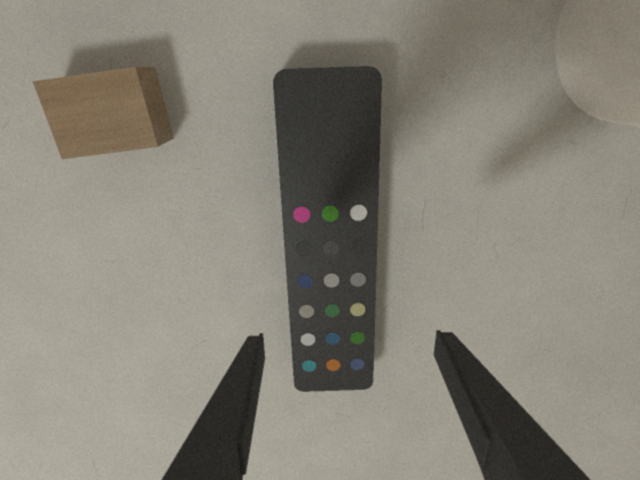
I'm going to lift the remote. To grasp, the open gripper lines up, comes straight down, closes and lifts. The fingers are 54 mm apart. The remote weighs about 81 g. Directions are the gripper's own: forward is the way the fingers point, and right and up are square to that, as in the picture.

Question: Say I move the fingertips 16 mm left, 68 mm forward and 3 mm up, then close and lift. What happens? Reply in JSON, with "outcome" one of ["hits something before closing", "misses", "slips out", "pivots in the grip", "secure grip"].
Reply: {"outcome": "hits something before closing"}

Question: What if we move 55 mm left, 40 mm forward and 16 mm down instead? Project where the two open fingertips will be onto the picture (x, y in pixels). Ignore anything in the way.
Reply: [147, 319] and [275, 316]

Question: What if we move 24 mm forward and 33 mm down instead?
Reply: [276, 374] and [410, 371]

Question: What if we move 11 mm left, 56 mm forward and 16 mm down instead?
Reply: [257, 298] and [374, 296]

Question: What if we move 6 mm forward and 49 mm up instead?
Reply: [255, 189] and [445, 186]

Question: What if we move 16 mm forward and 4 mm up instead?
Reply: [268, 306] and [423, 303]

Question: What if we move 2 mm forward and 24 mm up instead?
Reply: [260, 276] and [440, 273]
